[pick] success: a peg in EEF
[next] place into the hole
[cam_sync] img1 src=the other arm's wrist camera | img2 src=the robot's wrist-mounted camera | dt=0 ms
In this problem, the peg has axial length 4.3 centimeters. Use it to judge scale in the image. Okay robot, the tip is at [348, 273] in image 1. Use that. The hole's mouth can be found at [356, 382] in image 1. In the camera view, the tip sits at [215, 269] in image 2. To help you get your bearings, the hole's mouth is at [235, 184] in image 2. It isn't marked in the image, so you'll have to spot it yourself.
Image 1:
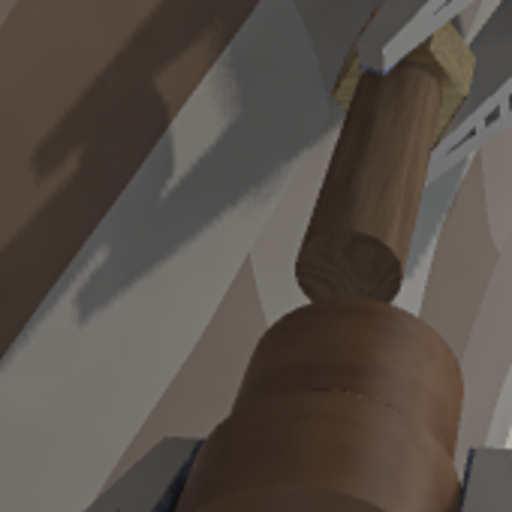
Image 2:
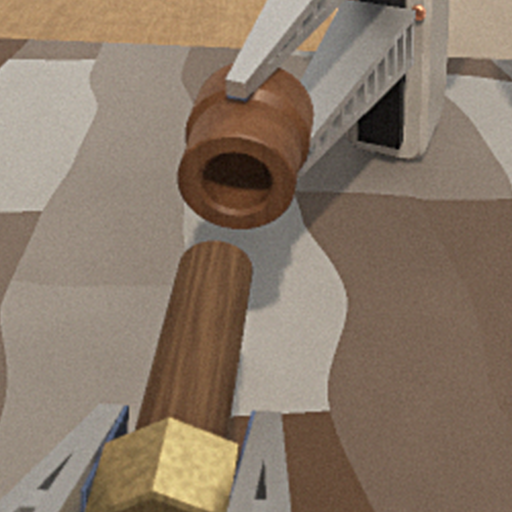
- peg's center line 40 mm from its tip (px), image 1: [407, 67]
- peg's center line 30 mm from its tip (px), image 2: [179, 442]
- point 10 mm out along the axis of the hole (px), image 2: [225, 223]
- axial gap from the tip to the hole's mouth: 16.1 mm
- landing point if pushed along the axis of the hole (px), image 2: [232, 202]
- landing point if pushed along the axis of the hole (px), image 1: [314, 387]

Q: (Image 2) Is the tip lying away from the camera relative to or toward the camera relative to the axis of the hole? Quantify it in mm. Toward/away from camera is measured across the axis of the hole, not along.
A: away, 4.4 mm

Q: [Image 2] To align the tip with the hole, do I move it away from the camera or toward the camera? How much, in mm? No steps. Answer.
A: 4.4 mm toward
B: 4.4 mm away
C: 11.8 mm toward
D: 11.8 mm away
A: A

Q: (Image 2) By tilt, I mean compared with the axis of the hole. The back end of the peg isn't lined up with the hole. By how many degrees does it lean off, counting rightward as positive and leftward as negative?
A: +2°
